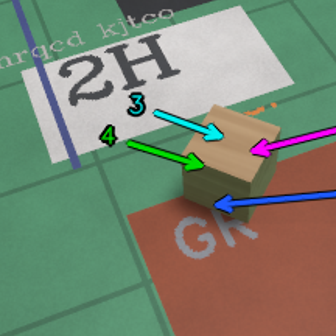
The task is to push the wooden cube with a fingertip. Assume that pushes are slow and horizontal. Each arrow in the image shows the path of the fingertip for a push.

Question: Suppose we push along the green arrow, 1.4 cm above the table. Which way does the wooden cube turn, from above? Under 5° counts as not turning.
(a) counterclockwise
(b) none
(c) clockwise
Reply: a
